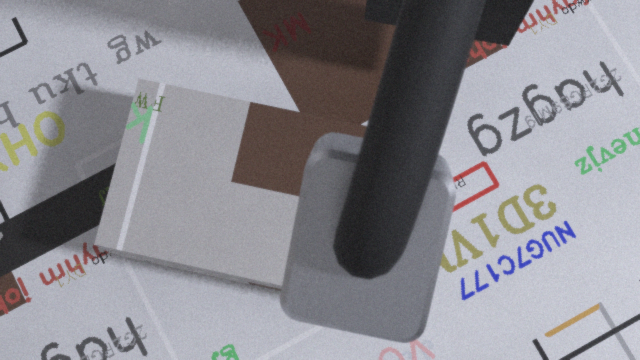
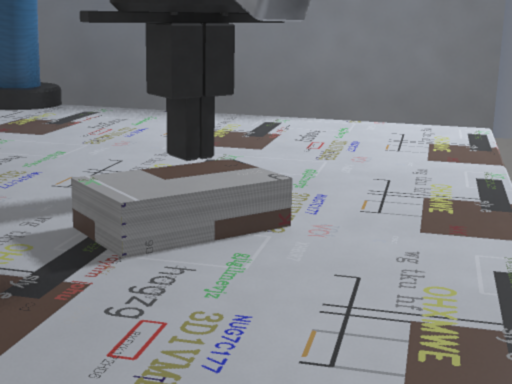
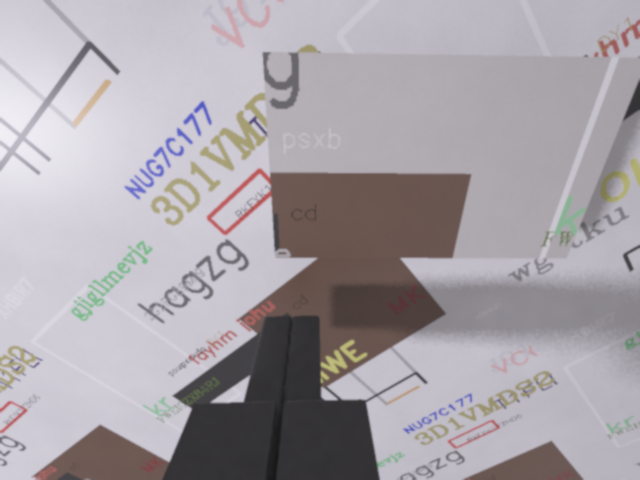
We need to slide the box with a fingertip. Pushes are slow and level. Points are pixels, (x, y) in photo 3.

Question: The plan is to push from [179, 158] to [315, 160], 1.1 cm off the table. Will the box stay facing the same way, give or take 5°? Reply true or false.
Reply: true
